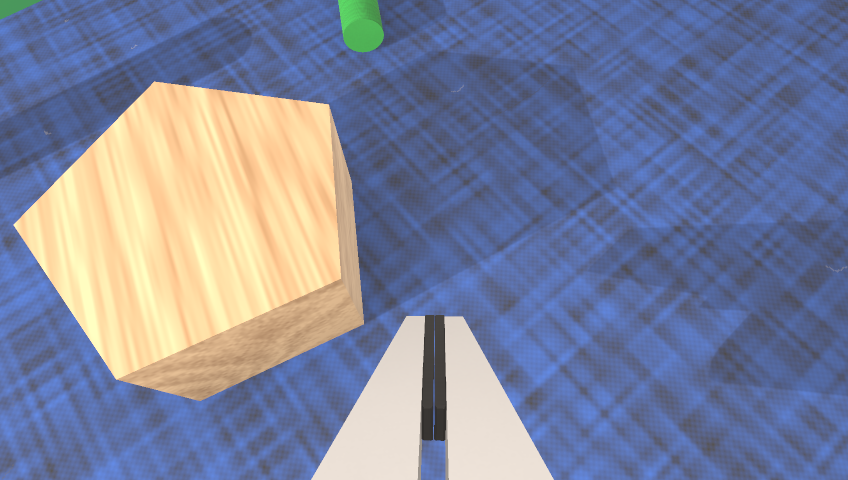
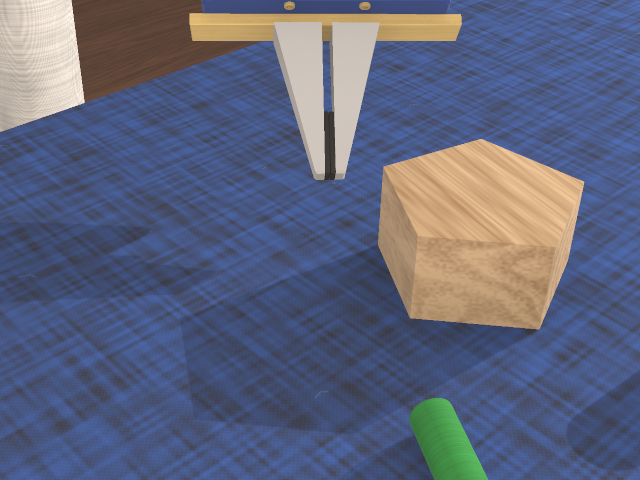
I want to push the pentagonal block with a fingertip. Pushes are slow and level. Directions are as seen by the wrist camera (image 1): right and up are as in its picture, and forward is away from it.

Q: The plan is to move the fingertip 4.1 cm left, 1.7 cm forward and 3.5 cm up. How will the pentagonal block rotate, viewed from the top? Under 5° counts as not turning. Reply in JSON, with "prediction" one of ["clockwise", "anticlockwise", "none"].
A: {"prediction": "anticlockwise"}

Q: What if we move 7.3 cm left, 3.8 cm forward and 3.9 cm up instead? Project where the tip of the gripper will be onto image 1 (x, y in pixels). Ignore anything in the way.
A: [206, 189]
